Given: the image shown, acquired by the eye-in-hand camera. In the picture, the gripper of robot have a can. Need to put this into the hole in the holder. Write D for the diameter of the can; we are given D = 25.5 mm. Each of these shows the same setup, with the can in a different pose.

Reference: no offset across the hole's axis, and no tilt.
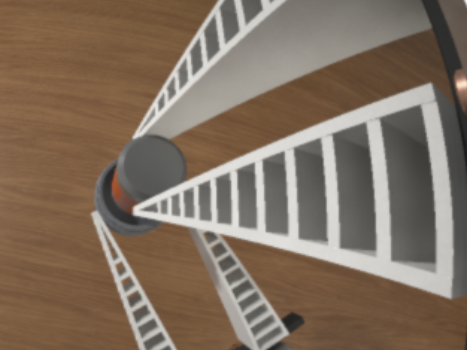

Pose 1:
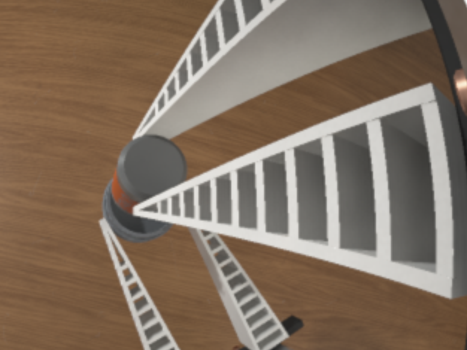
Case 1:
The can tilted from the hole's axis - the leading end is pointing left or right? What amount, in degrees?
0 degrees

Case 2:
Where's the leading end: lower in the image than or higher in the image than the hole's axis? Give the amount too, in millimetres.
Higher, 3.3 mm

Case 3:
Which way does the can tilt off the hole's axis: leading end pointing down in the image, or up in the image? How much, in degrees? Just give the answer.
0 degrees
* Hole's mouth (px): [143, 200]
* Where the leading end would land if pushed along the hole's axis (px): [135, 193]

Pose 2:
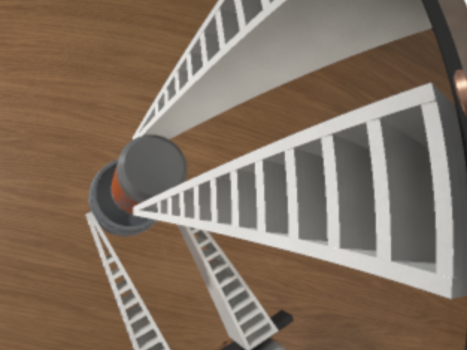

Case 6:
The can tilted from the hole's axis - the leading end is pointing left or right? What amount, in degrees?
0 degrees

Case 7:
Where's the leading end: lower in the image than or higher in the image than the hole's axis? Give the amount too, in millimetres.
Lower, 0.4 mm

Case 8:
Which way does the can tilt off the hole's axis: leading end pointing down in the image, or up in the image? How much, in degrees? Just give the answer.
0 degrees
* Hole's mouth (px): [129, 193]
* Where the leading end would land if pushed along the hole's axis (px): [134, 194]

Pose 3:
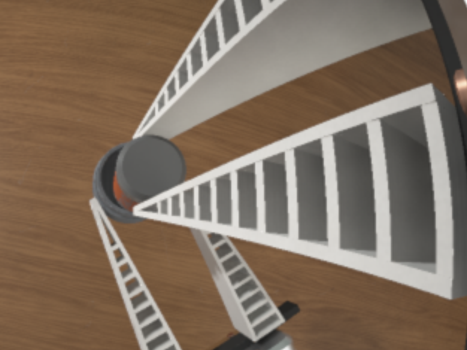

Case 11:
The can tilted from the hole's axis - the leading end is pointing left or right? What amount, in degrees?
Right, 3 degrees

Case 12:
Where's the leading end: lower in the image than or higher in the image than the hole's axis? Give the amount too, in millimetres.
Lower, 6.3 mm

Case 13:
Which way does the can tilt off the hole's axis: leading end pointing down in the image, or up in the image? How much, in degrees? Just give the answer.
Up, 1 degree
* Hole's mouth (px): [135, 177]
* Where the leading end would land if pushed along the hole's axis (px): [138, 190]

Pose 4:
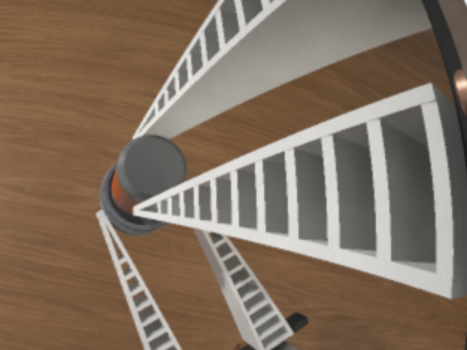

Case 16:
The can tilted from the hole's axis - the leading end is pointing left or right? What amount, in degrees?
0 degrees

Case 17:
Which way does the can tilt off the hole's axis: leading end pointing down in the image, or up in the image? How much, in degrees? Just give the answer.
0 degrees
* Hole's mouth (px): [143, 190]
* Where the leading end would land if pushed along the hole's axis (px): [137, 190]

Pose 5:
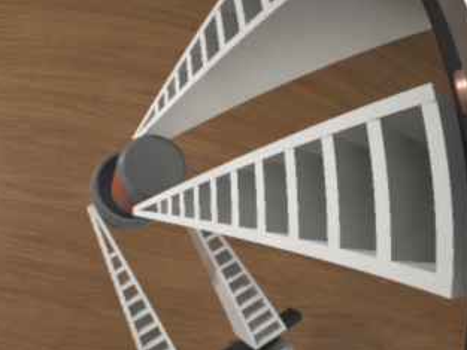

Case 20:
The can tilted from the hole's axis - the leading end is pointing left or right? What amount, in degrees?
0 degrees

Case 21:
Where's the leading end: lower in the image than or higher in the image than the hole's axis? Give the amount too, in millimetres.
Lower, 3.2 mm

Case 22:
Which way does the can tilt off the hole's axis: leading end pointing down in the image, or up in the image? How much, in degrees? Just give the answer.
0 degrees
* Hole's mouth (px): [132, 184]
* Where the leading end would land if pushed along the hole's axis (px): [137, 191]
